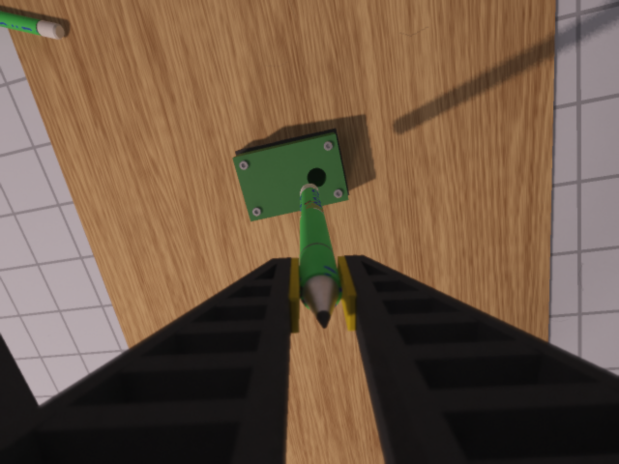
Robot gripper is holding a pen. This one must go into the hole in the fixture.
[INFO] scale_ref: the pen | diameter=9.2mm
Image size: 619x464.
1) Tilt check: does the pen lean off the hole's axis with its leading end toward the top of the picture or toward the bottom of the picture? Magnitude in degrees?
Down, 1°
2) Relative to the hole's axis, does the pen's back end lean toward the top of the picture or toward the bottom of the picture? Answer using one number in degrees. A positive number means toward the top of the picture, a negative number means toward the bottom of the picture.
1
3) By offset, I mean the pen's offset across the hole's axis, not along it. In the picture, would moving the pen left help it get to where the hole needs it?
No
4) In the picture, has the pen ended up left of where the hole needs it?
Yes
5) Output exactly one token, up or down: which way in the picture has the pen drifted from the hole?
down
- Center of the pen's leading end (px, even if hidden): [309, 192]
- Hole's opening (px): [316, 177]
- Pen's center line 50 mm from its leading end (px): [312, 216]
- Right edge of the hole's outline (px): [326, 177]
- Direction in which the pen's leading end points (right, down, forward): [-0.04, -0.29, 0.96]
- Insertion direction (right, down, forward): [-0.01, -0.30, 0.95]
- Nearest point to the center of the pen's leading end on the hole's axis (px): [317, 188]
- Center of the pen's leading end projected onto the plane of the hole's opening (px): [309, 180]
